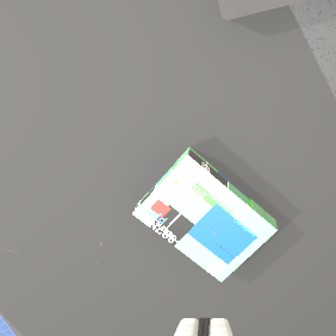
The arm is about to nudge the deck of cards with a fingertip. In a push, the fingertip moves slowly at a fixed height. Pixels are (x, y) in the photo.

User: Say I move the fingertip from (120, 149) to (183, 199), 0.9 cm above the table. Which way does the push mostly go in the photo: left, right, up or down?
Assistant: right

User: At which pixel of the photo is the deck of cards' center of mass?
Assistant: (206, 217)

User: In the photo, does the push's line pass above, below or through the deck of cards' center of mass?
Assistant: Through it

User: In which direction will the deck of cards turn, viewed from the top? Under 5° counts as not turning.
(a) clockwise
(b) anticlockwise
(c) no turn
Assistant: c
